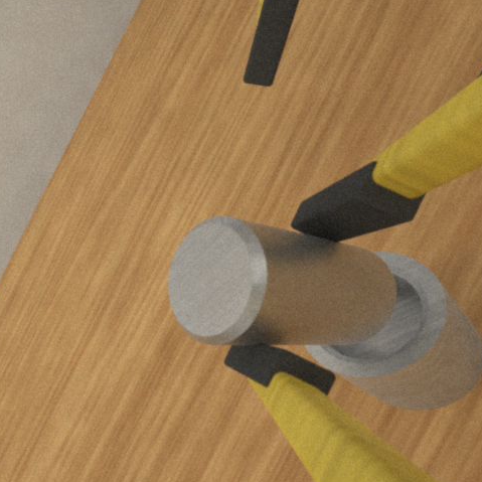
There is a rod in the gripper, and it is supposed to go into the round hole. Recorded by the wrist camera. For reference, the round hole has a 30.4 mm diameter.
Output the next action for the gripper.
Swing the rod's back end 12 deg right and 14 deg up in the image, pivoting on its tip. Then slide it straight in.
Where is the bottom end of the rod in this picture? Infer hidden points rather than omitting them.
(344, 295)
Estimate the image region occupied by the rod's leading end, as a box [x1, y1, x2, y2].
[305, 253, 391, 338]
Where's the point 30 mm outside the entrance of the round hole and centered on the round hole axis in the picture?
(321, 275)
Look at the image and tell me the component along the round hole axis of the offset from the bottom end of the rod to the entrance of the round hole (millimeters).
14.4
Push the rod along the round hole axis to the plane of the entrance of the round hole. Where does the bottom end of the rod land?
(363, 311)
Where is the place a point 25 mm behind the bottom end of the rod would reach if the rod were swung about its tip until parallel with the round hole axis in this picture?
(305, 261)
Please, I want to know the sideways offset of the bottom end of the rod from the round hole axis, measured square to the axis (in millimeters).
0.0
